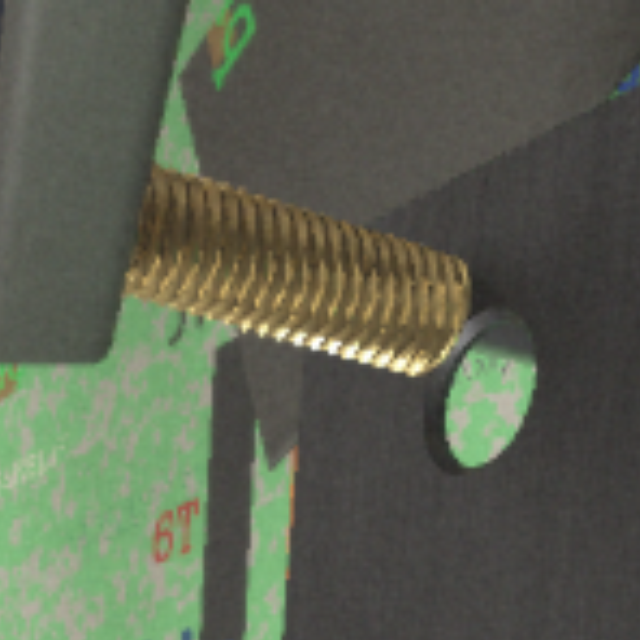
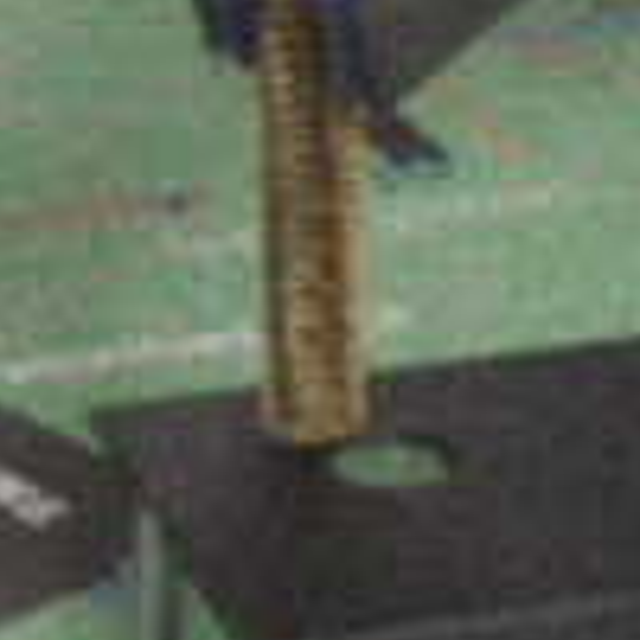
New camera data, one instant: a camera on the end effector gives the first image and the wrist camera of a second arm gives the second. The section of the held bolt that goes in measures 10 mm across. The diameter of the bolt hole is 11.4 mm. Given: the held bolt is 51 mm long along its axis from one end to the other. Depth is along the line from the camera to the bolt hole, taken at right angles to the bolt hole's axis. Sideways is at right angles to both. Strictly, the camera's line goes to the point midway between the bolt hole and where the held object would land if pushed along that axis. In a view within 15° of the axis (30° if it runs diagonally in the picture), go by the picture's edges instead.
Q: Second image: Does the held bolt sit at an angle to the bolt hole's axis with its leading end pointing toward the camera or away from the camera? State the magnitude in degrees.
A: Toward, 3°
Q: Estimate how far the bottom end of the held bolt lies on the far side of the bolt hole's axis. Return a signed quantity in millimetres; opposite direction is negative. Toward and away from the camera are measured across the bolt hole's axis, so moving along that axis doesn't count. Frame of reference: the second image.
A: 5
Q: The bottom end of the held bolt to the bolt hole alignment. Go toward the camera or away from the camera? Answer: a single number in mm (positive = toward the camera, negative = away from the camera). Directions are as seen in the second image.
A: 5
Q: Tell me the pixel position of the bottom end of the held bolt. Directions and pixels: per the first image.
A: (435,316)
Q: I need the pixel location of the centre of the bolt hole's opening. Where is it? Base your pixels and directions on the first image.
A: (476,393)
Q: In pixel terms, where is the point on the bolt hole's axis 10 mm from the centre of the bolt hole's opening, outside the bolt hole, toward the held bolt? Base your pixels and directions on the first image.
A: (376,370)
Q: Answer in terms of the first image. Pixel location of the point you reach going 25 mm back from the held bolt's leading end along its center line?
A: (175,240)
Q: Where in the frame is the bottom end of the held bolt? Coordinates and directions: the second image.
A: (312,422)
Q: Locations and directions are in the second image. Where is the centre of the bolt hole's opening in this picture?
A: (389,454)
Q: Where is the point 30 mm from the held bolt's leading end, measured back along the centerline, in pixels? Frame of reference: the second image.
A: (308,96)
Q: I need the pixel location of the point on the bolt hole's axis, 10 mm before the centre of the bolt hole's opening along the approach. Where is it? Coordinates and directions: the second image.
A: (394,352)
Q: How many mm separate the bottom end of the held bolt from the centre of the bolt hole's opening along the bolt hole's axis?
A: 1 mm
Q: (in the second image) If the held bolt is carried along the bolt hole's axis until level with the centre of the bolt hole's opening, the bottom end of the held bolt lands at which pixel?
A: (312,429)
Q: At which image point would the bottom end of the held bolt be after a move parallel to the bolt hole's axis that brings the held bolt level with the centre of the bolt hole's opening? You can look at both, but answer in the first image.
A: (441,318)
